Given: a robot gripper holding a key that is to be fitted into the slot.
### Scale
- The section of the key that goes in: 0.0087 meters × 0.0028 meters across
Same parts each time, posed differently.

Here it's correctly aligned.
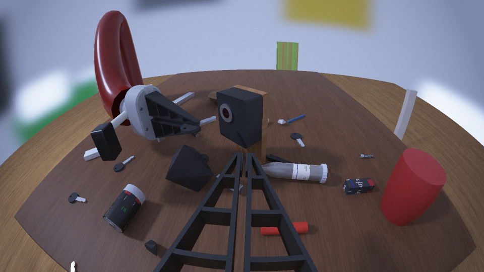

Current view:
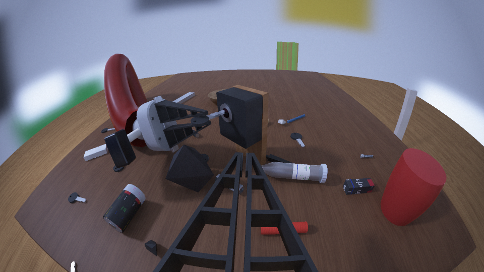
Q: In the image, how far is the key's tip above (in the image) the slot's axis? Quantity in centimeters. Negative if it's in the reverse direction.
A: +0.3
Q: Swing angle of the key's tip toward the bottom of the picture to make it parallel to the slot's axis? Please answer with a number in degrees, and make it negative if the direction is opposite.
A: 0
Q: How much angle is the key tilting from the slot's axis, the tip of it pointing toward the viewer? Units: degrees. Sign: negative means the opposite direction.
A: 0

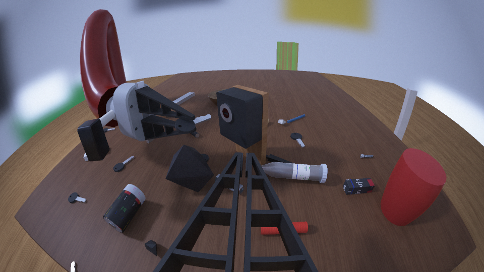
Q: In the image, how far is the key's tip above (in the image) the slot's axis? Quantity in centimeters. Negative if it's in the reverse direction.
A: +0.4
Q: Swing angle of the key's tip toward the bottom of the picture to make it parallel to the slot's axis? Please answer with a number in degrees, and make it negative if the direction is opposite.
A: -1
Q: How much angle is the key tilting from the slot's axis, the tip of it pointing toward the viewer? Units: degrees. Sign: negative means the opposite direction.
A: -7
